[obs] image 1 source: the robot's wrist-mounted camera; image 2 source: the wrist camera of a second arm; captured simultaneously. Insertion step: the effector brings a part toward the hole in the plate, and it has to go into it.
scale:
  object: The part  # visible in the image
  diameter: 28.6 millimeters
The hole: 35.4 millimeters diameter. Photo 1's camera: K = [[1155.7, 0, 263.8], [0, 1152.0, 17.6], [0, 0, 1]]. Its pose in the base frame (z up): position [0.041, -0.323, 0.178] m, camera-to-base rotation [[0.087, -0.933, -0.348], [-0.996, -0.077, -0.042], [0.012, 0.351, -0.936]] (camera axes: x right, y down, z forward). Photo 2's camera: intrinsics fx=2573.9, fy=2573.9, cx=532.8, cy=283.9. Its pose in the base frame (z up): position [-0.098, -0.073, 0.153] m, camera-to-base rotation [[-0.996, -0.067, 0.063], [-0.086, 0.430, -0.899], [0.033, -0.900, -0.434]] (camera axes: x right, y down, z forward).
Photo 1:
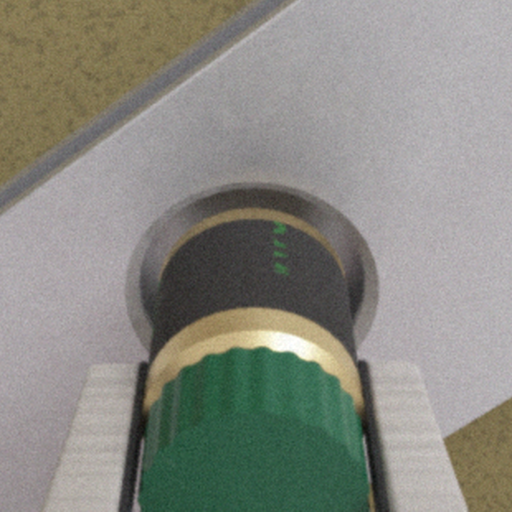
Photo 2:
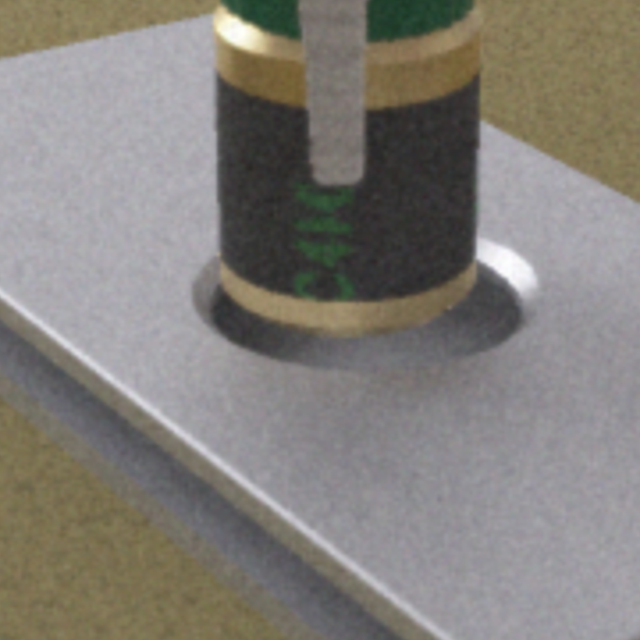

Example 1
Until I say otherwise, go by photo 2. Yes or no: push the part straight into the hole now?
Yes. It's lined up and straight, so guide it straight in.
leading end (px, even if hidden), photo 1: (252, 283)
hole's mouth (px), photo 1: (252, 294)
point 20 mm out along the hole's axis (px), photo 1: (252, 376)
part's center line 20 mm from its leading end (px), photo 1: (252, 364)
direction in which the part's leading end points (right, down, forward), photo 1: [-0.02, -0.35, 0.94]
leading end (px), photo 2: (348, 288)
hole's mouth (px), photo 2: (367, 290)
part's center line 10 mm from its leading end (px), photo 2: (348, 207)
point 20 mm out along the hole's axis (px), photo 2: (368, 125)
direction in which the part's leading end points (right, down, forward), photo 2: [-0.03, 0.90, 0.43]
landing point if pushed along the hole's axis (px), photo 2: (348, 289)
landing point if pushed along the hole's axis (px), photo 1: (252, 282)
